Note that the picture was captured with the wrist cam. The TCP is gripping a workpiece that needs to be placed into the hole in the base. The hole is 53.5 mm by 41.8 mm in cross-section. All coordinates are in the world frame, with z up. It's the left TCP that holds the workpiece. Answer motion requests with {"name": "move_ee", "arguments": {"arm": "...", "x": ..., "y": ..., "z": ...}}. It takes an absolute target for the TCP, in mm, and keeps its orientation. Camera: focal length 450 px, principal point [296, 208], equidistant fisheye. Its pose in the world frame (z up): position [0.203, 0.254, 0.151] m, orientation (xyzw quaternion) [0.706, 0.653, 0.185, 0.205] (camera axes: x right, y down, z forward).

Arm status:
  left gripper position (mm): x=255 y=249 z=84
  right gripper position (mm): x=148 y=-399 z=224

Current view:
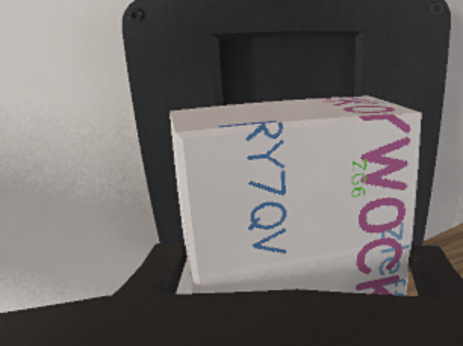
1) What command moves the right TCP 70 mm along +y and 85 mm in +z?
{"name": "move_ee", "arguments": {"arm": "right", "x": 148, "y": -329, "z": 309}}
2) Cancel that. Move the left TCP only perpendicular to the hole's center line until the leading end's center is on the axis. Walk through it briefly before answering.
Now at x=255 y=249 z=84
Move by x=-2 y=1 z=0
x: 255 - 2 = 253
y: 249 + 1 = 250
z: 84 + 0 = 84
Final answer: {"name": "move_ee", "arguments": {"arm": "left", "x": 253, "y": 250, "z": 84}}
